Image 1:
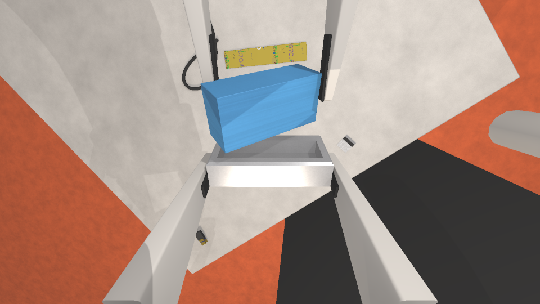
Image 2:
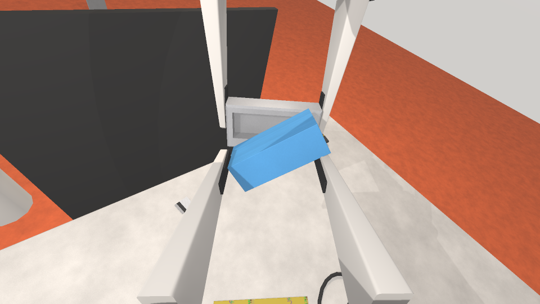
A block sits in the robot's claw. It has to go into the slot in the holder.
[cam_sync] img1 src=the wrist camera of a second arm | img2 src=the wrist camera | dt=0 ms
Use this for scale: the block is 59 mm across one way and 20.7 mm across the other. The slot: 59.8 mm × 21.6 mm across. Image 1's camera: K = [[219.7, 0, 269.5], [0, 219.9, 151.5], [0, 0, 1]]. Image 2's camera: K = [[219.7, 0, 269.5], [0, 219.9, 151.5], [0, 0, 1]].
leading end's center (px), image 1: (265, 127)
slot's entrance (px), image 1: (270, 148)
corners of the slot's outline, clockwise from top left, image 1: (223, 140), (316, 140), (323, 158), (216, 158)
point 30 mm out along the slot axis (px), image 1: (270, 99)
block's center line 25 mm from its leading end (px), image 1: (264, 85)
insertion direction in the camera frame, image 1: [0.00, 0.87, 0.50]
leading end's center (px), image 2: (276, 140)
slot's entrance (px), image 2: (272, 128)
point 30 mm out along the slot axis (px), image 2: (273, 151)
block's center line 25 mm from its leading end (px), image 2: (278, 157)
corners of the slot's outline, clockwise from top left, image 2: (232, 112), (314, 118), (309, 142), (233, 138)
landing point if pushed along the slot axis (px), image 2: (276, 131)
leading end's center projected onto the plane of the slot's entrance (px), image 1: (265, 147)
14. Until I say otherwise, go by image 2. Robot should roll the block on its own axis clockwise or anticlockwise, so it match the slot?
clockwise
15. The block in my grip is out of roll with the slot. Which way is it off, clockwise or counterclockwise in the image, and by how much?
Counterclockwise, by 33°.
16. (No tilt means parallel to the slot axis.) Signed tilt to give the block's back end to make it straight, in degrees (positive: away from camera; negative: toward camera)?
+8°
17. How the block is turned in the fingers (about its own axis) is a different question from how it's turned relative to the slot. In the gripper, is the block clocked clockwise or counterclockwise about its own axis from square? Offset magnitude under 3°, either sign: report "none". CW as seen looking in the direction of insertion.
counterclockwise
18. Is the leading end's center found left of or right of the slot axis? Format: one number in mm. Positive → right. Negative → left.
2.5
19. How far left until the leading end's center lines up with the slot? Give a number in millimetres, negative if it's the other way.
2.5
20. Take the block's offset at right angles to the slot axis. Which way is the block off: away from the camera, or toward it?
away
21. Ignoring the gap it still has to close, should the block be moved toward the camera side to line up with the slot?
Yes
